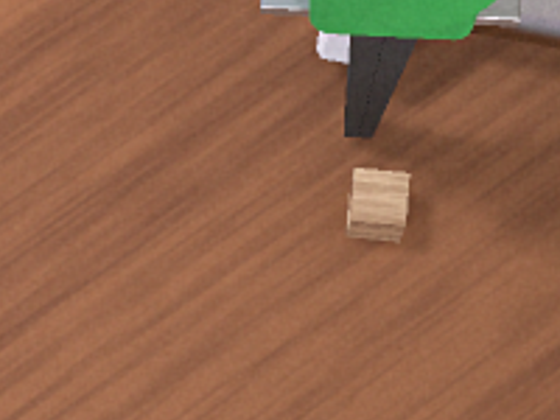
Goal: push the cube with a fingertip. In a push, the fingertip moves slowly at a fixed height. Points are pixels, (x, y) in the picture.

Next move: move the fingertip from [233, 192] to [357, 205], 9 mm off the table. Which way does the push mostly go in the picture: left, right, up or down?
right

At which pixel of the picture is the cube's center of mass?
[377, 205]

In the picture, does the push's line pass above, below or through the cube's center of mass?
Through it

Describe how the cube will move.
It slides along with almost no turn.
